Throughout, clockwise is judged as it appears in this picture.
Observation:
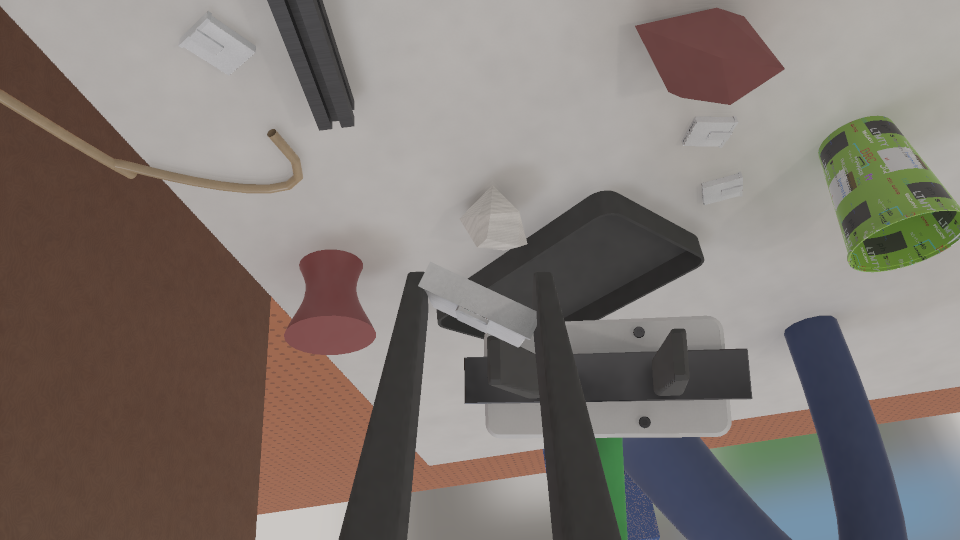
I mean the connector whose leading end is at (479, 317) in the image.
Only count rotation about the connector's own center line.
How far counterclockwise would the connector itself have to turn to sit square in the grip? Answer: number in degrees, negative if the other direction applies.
25

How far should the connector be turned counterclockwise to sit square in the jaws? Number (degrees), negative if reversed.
25

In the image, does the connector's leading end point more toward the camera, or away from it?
away
